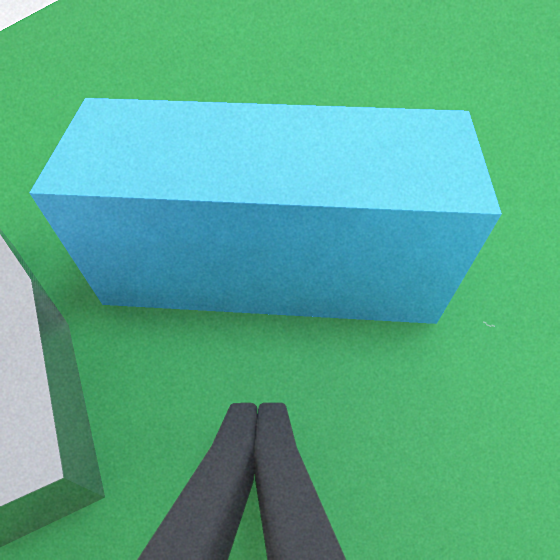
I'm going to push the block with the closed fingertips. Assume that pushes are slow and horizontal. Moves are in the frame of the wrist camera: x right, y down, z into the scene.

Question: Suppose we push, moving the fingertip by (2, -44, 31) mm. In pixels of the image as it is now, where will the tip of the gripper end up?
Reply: (270, 255)

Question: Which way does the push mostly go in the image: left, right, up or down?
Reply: up

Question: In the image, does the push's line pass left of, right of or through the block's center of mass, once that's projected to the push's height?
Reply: Through it

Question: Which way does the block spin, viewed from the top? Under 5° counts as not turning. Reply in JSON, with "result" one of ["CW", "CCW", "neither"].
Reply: {"result": "neither"}
